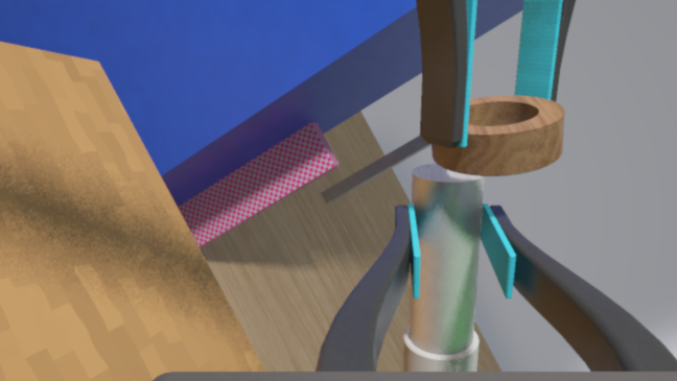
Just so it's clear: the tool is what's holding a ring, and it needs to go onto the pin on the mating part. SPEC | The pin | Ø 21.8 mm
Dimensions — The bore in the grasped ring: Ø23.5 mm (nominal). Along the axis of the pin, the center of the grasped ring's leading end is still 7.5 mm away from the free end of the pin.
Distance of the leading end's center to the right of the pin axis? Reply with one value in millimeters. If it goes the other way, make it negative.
14

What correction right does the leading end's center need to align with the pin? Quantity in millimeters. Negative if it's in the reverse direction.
-14

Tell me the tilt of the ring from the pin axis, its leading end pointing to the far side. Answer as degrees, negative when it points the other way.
8

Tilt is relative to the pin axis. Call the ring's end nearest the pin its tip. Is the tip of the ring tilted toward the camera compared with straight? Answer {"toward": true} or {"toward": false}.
{"toward": false}

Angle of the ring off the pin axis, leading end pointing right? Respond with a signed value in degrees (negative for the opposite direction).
5

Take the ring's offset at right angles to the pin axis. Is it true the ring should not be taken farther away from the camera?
No
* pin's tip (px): [448, 172]
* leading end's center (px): [495, 151]
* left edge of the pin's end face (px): [412, 170]
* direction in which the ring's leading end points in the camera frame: [0.11, 0.89, 0.45]
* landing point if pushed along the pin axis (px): [494, 176]
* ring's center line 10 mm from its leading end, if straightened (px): [498, 116]
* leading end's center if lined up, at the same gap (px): [449, 147]
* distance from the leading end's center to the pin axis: 14 mm
